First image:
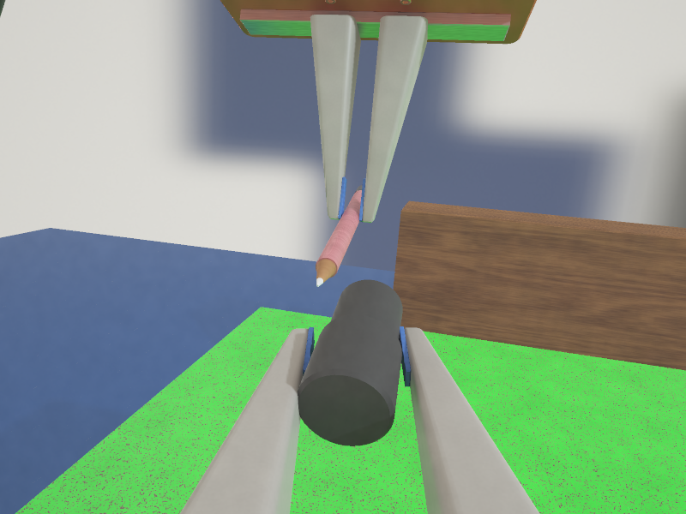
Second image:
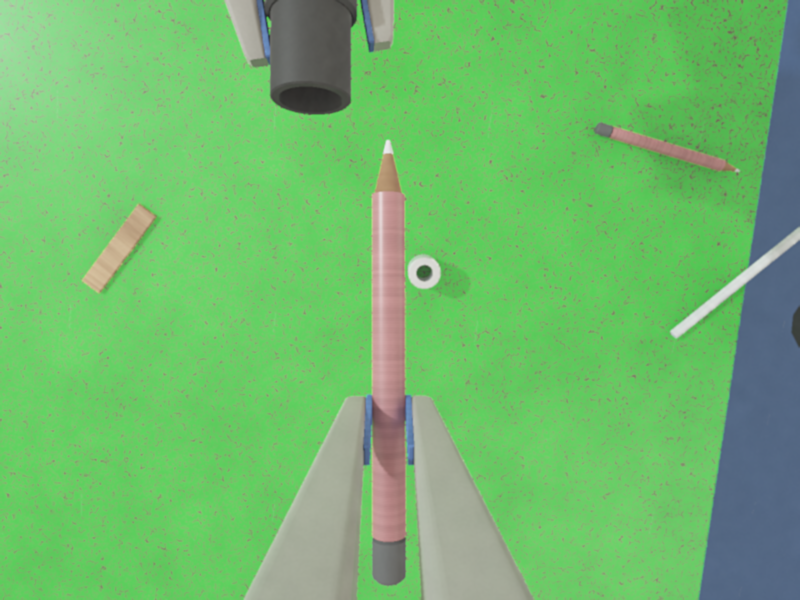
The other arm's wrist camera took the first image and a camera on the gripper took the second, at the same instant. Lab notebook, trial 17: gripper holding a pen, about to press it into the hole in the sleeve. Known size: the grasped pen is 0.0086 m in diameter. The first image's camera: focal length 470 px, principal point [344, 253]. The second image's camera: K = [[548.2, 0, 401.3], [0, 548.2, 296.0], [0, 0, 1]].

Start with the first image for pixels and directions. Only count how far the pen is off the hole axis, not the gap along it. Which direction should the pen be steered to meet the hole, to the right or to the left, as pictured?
It should be steered to the right.

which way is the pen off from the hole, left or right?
left

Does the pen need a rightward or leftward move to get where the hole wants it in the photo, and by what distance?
Rightward, 19 mm
